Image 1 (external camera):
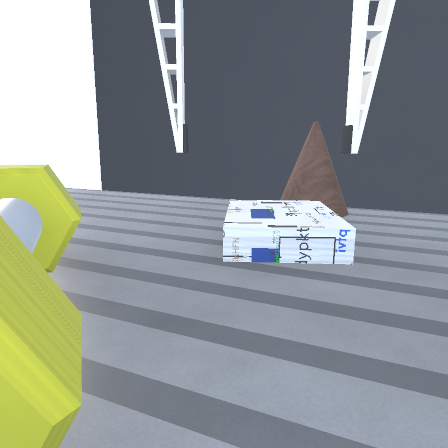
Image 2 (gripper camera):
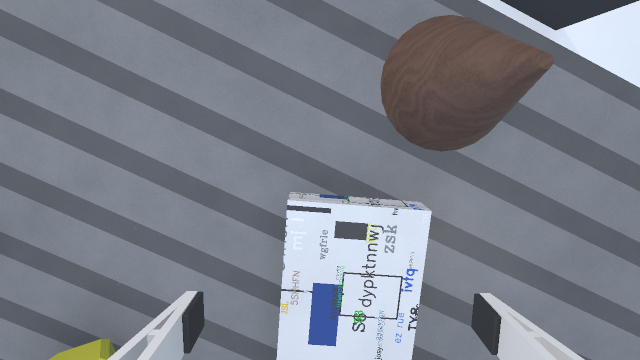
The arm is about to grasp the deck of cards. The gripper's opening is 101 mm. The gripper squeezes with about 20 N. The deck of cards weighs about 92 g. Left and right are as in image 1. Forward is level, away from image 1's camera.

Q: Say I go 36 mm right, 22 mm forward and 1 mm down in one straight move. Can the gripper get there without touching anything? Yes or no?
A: Yes
